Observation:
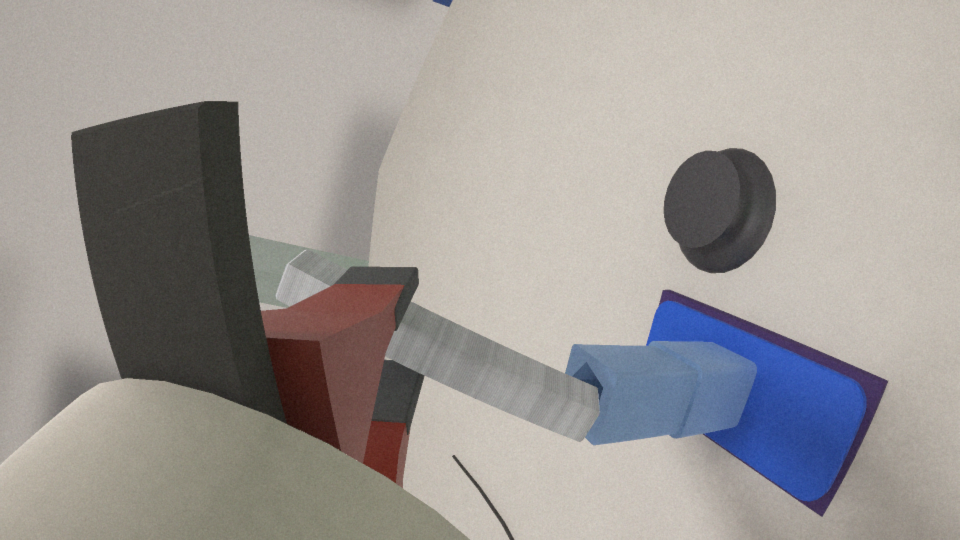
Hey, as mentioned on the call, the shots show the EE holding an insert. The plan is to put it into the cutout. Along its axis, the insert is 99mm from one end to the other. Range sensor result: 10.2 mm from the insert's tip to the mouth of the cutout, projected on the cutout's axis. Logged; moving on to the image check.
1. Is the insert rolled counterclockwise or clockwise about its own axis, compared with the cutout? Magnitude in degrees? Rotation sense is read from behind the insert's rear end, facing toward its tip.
1.5 degrees clockwise
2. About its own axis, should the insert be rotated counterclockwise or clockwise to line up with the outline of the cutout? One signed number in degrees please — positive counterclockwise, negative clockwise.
1.5
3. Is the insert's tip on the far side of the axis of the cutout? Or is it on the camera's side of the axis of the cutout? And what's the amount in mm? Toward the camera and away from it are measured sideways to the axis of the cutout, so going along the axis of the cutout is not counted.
15.4 mm to the camera's side
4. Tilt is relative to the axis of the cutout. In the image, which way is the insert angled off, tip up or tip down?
Tip down
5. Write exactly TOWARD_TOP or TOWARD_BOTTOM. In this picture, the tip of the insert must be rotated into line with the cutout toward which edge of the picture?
TOWARD_TOP
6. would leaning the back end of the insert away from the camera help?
no
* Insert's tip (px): (587,416)
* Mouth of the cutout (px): (584,393)
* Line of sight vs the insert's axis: 67.3 degrees
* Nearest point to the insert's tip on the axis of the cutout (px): (559,394)
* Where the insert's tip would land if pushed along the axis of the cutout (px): (612,414)
